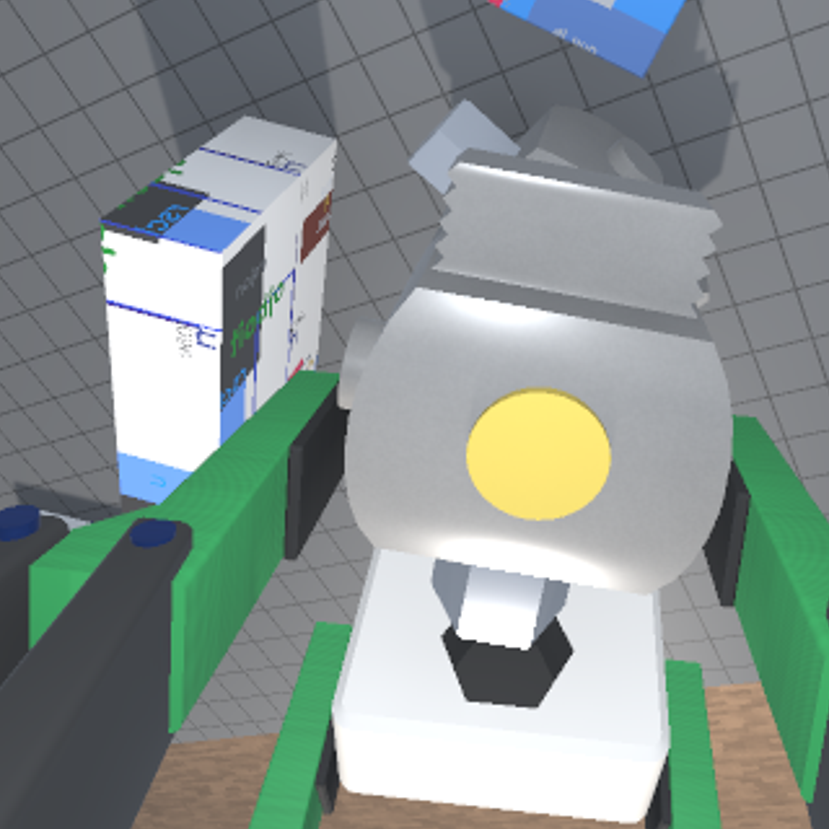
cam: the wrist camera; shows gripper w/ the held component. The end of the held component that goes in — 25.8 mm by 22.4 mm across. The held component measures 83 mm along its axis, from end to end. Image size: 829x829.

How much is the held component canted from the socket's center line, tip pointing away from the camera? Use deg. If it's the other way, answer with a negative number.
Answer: -16

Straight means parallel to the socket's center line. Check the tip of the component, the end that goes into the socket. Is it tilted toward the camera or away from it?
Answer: Toward the camera

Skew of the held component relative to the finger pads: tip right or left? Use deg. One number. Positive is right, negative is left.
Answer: -5

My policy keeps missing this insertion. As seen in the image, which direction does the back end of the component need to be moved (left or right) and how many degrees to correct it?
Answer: Left, 5 degrees

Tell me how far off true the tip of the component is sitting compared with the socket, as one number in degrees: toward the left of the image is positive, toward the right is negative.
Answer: 5°
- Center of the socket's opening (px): (507, 643)
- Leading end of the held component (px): (497, 598)
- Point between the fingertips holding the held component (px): (522, 440)
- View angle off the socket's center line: 30 degrees
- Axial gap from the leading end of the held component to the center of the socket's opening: 14.3 mm
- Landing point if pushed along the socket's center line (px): (493, 641)
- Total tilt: 17 degrees
